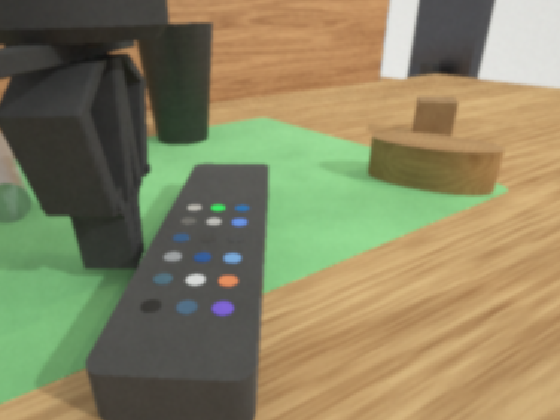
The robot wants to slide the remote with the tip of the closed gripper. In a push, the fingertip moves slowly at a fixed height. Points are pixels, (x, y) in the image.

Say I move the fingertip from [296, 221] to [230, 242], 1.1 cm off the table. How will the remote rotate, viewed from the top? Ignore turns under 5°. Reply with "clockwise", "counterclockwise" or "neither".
neither
